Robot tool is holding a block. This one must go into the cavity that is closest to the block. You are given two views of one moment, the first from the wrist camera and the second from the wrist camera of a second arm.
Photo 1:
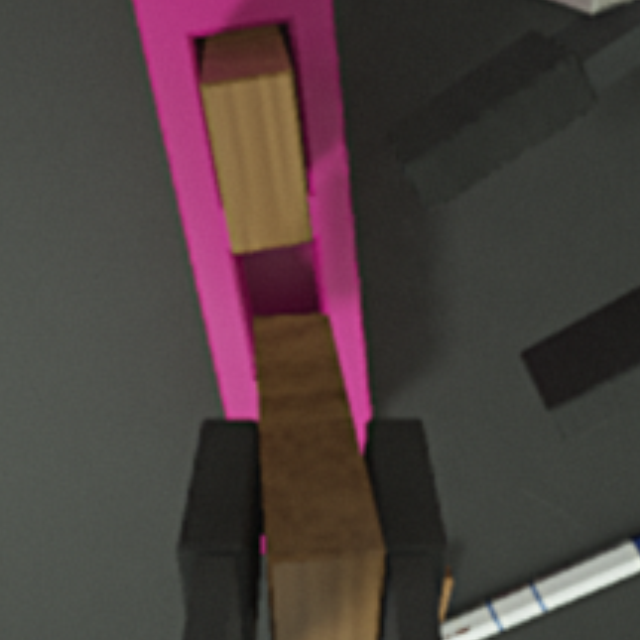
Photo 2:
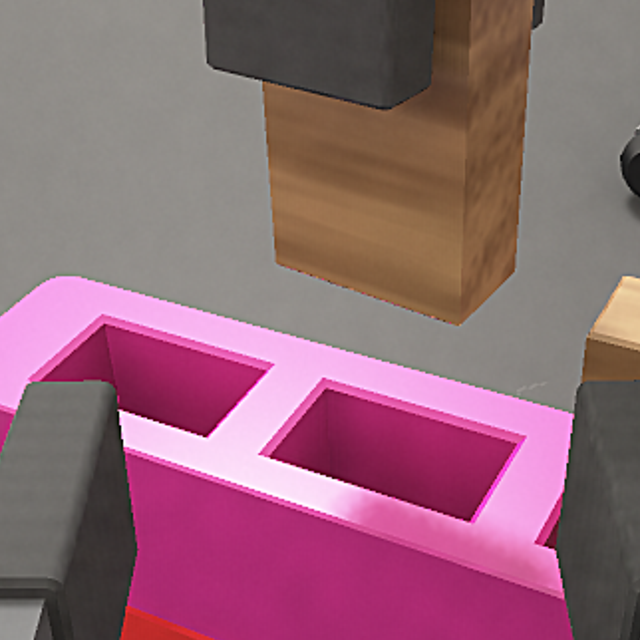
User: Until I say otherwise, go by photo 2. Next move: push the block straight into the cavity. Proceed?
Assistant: Not yet. Turn the block 7° counterclockwise, as seen from its tail end. Then slide it straight in.

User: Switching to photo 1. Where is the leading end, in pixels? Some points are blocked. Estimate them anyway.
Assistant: [292, 377]

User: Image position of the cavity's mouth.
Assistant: [285, 311]

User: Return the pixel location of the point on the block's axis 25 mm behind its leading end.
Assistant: [304, 473]

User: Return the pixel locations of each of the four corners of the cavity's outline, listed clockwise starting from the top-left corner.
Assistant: [233, 252], [316, 239], [332, 365], [256, 376]

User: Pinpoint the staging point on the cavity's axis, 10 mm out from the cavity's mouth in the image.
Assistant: [288, 337]

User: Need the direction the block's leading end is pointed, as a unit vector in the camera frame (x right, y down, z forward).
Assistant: [-0.08, -0.58, 0.81]

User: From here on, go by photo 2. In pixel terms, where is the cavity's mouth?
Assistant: [392, 445]

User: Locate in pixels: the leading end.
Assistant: [394, 271]

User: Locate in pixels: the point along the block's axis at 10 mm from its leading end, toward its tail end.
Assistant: [393, 186]

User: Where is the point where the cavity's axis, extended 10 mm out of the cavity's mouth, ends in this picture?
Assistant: [392, 377]

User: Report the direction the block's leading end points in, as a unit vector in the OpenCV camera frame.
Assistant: [0.03, 0.77, 0.63]

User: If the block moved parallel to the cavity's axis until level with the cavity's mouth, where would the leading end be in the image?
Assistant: [394, 444]

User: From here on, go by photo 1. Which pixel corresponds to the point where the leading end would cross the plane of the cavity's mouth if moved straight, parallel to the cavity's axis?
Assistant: [283, 311]
